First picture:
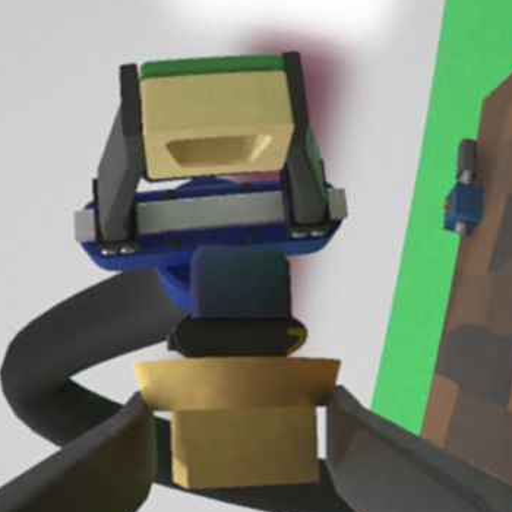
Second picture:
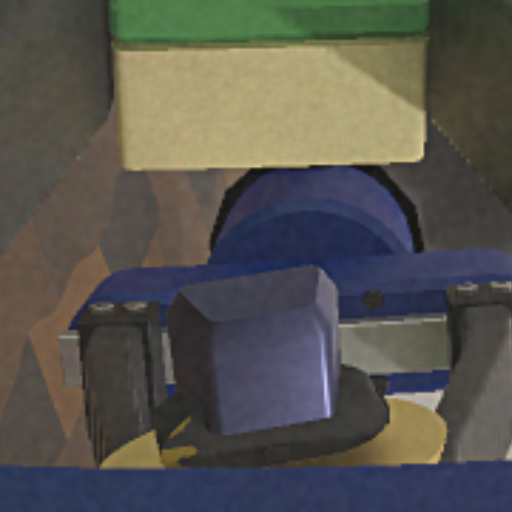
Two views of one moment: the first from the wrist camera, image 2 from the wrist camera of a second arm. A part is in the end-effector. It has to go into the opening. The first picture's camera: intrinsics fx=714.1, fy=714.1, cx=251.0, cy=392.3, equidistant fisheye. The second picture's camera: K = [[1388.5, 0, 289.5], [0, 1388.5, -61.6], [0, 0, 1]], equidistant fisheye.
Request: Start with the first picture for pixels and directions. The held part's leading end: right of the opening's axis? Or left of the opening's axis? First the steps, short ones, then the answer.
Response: Tip at (235, 251), opening at (217, 151)
Gap along the axis ≈ 29.1 mm
Pushed straight in, it lands at (224, 154)
Its miss has a component of 6.8 px right
Scale that way ≈ 3.64 px/mm
Offset = 6.8 / 3.64 = 1.9 mm
=> right

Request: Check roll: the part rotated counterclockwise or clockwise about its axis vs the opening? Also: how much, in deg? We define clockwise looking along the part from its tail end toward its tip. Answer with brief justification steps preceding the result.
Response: Across its tip, its midline runs from (196, 250) to (273, 252)
Matched to the opening, that would run from (196, 251) to (274, 250)
So it's rolled about 9° clockwise
=> clockwise, 9 degrees

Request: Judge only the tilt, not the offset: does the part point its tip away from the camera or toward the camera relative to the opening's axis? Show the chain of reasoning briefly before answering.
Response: If it were straight, the part would be seen about 70° from end-on
It's seen about 76° from end-on
Its tail end leans 76 - 70 = 6° away from the camera, so its tip points toward the camera
=> toward

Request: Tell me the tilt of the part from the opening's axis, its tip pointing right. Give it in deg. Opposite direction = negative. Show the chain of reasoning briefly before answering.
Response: Tip at (235, 251)
50 mm back along its center line: (241, 442)
If it were straight, that would be at (256, 440)
The difference has a component of 15.5 px left
At about 3.95 px/mm, that's 15.5 / 3.95 = 3.9 mm
Its tail end leans asin(3.9 / 50) = 4° that way, so its tip points right
=> 4
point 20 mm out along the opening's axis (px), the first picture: (224, 217)
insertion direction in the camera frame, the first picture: [-0.11, -0.98, 0.15]
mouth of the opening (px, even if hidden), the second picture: (267, 113)
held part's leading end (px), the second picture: (255, 294)
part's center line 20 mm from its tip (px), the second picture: (267, 406)
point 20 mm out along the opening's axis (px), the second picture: (268, 236)
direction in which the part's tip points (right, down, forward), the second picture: [-0.08, -0.96, -0.27]
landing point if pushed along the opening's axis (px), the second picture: (253, 119)

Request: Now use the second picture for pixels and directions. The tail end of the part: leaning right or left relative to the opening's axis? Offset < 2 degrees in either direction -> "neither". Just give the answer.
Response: right

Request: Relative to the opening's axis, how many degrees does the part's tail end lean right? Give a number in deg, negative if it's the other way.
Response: 4
